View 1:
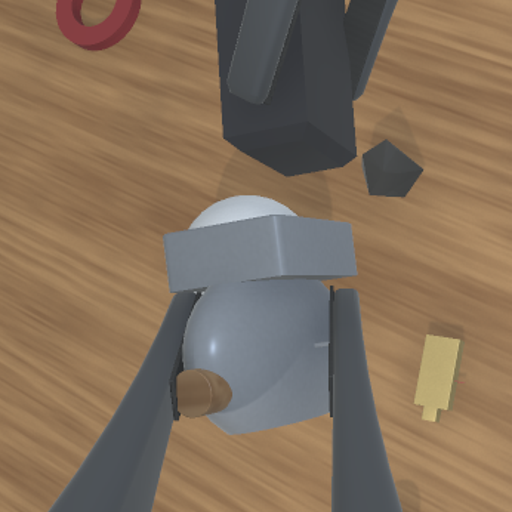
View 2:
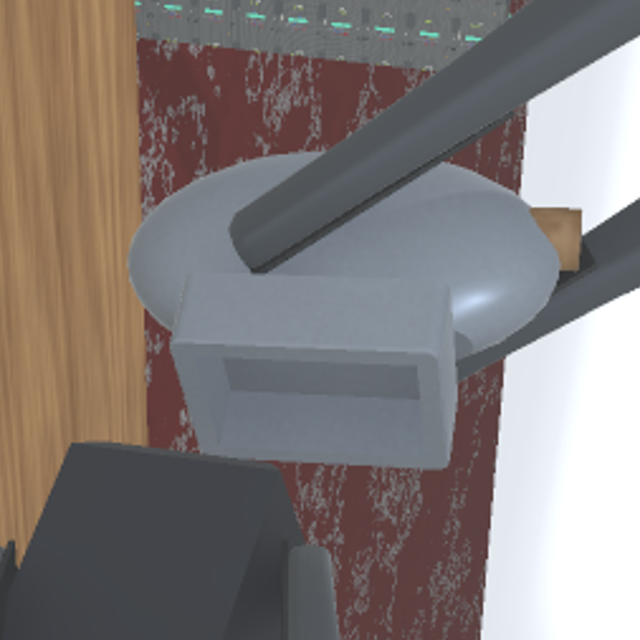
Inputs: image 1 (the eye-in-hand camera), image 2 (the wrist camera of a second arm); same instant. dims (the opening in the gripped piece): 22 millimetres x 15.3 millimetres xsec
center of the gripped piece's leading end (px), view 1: (261, 228)
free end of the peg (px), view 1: (294, 159)
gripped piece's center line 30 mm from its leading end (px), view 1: (284, 418)
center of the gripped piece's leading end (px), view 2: (313, 408)
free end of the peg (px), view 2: (198, 482)
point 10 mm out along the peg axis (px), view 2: (228, 401)
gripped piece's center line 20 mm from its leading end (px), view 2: (340, 257)
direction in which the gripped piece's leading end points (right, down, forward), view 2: [-0.15, 0.86, -0.48]
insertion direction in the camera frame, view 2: [-0.28, 0.85, -0.45]
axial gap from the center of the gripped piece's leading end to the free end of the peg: 12.5 mm
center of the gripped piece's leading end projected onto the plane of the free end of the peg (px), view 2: (278, 510)
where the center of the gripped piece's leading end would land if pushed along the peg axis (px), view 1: (256, 150)
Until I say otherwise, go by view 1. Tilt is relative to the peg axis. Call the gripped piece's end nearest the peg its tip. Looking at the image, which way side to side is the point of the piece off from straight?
Left
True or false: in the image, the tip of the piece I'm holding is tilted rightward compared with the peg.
False
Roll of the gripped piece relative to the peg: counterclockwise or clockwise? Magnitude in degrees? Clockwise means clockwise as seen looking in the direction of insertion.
counterclockwise, 3.9°
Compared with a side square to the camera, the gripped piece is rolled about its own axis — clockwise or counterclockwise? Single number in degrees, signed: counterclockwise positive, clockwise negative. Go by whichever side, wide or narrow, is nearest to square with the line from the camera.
28.6
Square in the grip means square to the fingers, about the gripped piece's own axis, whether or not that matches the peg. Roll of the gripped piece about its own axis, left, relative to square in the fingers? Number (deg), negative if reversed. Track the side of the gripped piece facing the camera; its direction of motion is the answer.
24.3
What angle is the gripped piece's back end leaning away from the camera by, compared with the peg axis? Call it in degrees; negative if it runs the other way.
6.9
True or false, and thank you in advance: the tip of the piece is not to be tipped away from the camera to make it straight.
False
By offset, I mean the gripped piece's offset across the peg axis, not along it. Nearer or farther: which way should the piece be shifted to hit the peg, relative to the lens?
Farther
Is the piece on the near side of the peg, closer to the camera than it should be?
Yes
